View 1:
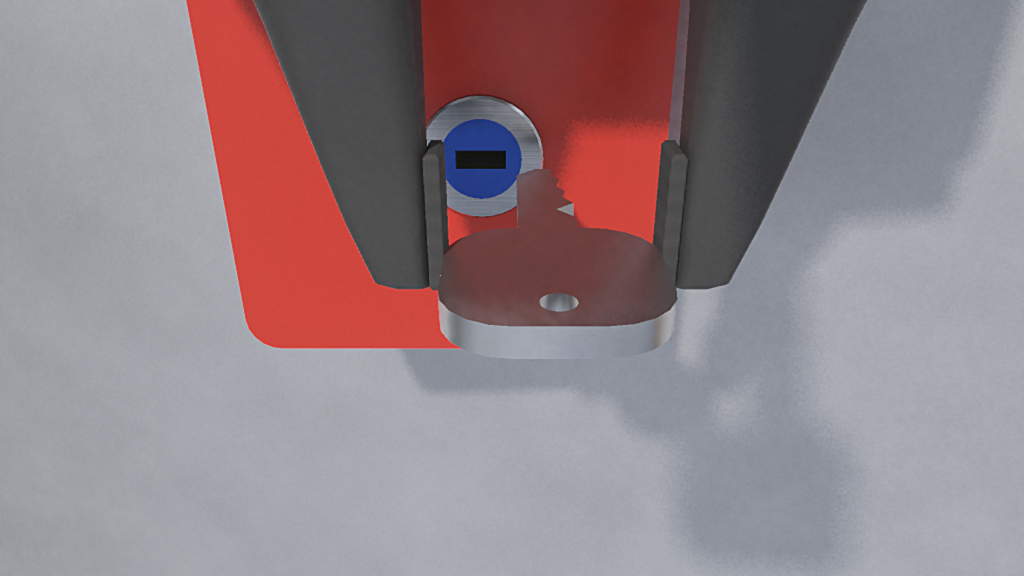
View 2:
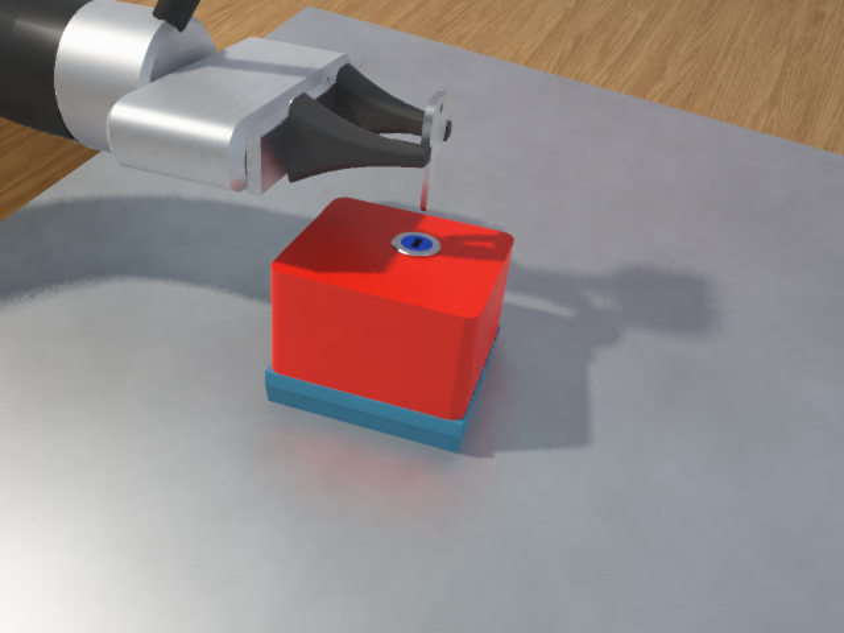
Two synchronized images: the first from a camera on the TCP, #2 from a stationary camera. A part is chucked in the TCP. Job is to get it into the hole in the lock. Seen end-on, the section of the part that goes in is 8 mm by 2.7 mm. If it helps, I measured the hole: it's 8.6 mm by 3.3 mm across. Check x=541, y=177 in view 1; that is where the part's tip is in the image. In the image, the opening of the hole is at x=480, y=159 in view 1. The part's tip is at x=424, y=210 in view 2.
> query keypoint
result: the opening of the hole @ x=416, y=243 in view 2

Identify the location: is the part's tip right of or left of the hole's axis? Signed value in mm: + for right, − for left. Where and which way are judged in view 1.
10.1

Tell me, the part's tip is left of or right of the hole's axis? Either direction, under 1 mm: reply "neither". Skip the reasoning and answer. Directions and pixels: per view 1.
right

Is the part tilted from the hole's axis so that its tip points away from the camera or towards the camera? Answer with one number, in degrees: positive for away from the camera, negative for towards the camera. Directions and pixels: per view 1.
0

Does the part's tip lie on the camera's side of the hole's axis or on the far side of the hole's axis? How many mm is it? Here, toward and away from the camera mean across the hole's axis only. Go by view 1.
0.8 mm to the camera's side

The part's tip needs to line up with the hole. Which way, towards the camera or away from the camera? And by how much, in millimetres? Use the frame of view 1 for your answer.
0.8 mm away

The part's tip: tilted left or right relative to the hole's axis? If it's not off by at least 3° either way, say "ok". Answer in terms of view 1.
ok

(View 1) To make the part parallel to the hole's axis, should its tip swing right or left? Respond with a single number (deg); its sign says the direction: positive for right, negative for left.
0
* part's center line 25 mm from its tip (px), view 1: x=549, y=239
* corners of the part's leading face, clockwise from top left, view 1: x=534, y=169, x=549, y=169, x=549, y=185, x=534, y=185
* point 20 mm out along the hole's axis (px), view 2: x=421, y=200
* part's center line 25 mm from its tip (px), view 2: x=431, y=155
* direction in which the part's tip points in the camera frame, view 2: [-0.11, 0.83, 0.54]
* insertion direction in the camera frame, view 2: [-0.10, 0.83, 0.55]
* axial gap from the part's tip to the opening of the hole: 11.3 mm
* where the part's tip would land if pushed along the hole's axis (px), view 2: x=422, y=233
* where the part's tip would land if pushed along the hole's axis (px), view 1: x=539, y=156

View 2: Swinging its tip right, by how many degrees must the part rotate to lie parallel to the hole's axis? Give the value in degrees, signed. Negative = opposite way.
0

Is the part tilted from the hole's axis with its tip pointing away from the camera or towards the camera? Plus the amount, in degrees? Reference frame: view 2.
0°

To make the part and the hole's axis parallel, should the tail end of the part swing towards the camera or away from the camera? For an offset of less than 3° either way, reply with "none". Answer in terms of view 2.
none
